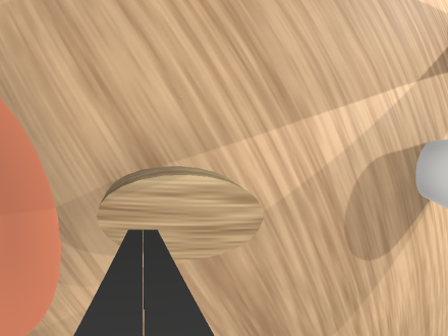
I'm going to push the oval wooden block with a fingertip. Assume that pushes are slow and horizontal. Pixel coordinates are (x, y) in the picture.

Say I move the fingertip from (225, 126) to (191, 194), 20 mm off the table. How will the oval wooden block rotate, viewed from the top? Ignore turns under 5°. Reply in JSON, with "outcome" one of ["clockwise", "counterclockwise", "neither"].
{"outcome": "neither"}
